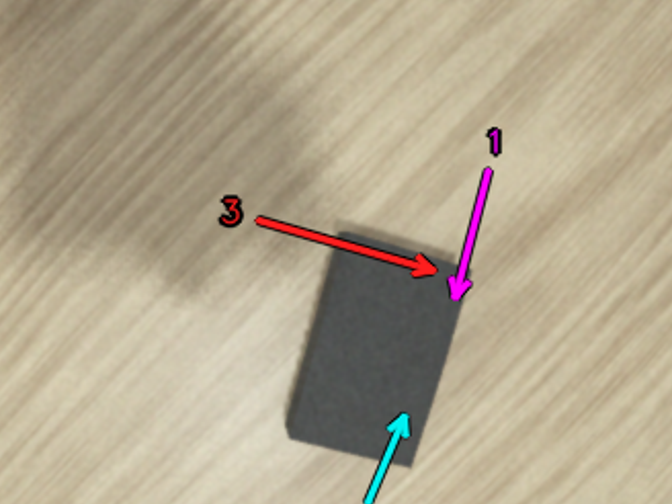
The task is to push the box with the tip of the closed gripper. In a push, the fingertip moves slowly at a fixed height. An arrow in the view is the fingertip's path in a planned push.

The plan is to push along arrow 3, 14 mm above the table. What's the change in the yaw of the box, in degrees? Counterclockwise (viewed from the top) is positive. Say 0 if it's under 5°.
-42
